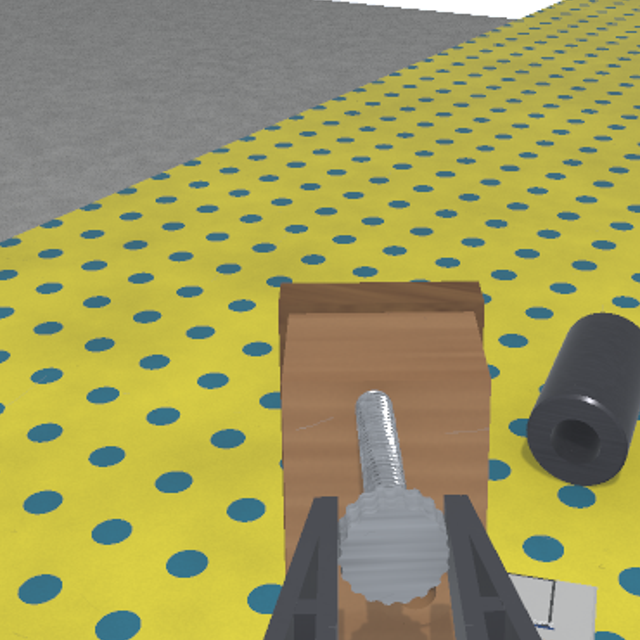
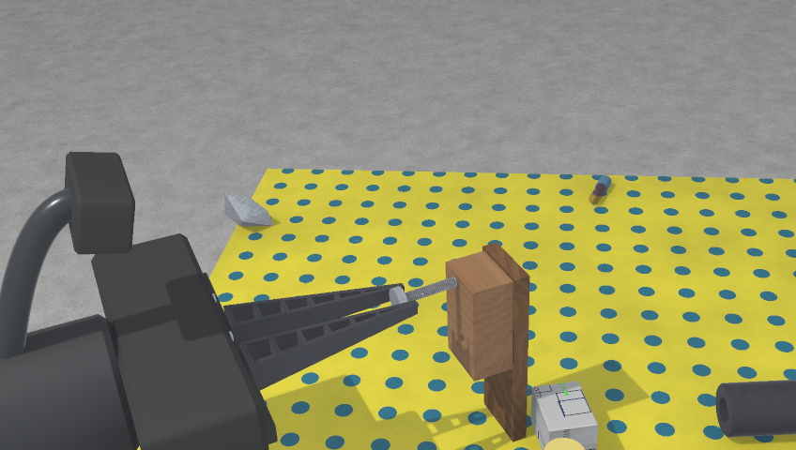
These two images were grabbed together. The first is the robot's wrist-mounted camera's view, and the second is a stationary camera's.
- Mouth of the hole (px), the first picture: (415, 592)
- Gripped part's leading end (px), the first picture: (373, 405)
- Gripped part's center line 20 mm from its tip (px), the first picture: (384, 481)
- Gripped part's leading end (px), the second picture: (454, 281)
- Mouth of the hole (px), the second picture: (462, 339)
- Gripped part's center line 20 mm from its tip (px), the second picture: (421, 292)
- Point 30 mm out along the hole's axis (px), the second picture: (412, 355)
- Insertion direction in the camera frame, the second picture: [0.92, -0.25, 0.30]
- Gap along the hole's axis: 0.3 mm
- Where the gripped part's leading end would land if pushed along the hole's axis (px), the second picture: (455, 281)
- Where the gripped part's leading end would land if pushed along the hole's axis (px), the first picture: (373, 405)
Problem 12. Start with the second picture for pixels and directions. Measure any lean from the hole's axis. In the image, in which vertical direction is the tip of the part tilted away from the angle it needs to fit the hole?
Up
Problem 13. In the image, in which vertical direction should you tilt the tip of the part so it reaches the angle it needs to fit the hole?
Down
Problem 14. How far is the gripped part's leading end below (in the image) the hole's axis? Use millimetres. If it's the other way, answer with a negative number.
-31.4
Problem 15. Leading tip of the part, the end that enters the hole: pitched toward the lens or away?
Away
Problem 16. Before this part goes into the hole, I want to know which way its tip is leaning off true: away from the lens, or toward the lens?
Away from the lens
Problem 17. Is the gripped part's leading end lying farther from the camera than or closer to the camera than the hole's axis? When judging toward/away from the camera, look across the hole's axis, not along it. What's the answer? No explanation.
Closer
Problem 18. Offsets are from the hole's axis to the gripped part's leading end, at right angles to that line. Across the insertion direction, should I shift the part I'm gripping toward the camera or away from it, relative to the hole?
I should shift it away from the camera.
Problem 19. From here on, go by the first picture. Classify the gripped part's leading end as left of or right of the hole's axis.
Left
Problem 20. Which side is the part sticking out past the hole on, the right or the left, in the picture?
left
